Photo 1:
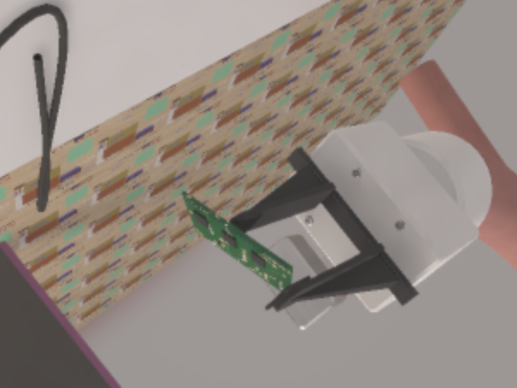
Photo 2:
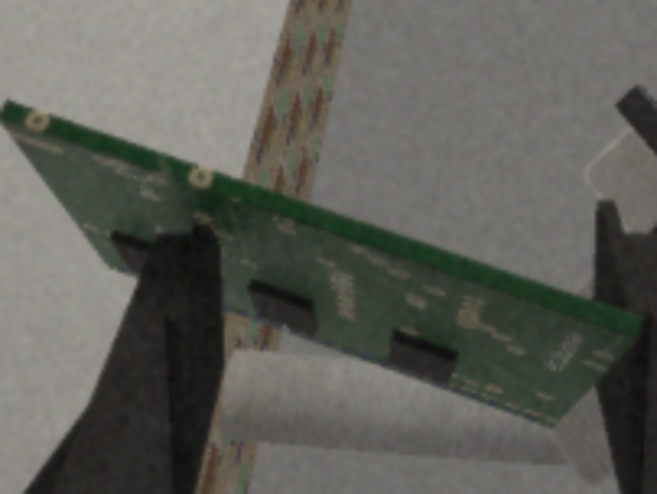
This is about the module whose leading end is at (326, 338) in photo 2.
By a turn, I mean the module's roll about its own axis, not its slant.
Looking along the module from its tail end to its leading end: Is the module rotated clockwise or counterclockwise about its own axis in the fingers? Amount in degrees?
18° clockwise
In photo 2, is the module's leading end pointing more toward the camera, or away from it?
away
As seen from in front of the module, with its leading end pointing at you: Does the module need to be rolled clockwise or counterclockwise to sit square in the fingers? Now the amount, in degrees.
18° clockwise
